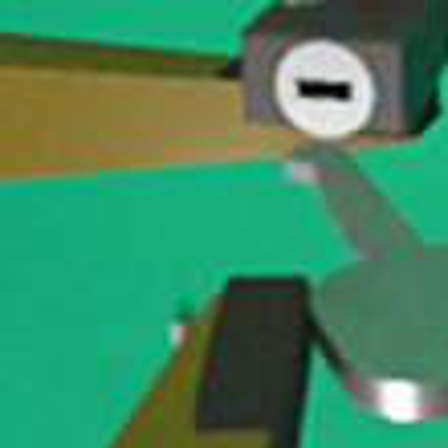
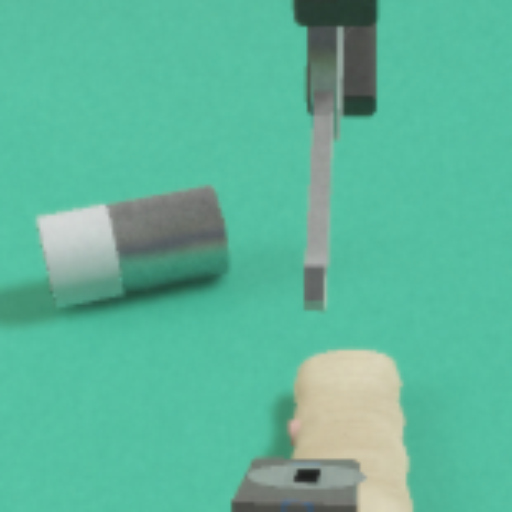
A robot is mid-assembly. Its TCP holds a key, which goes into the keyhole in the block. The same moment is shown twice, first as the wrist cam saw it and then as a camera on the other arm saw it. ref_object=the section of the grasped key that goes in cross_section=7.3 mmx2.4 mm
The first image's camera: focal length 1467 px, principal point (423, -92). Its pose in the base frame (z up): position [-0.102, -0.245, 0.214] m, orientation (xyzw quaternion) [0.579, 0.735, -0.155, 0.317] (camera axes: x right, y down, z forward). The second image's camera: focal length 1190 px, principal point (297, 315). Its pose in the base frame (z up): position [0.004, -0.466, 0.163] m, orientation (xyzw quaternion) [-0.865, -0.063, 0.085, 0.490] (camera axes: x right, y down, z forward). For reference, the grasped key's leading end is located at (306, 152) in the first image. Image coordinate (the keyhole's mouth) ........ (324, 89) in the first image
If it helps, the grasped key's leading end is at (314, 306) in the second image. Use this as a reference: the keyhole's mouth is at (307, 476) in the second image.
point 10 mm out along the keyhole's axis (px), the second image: (308, 387)
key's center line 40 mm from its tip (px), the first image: (436, 313)
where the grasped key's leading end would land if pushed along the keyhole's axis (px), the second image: (312, 469)

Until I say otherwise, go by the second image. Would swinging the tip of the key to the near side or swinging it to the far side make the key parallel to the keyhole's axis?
far side

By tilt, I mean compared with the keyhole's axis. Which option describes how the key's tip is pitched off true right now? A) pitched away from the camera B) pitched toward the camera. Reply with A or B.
B
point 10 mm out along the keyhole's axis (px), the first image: (301, 119)
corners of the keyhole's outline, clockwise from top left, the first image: (296, 77), (352, 81), (353, 101), (296, 97)
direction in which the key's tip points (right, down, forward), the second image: [-0.05, 0.85, -0.53]
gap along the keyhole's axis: 18.9 mm
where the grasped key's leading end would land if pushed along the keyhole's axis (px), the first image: (350, 94)

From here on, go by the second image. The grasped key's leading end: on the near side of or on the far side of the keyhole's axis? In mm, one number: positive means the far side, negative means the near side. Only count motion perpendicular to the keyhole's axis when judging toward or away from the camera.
3.6

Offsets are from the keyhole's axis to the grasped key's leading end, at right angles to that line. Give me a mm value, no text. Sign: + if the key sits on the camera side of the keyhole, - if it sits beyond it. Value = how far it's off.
-3.6

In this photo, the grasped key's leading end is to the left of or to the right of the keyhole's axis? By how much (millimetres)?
right, 0.5 mm
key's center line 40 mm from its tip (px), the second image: (327, 49)
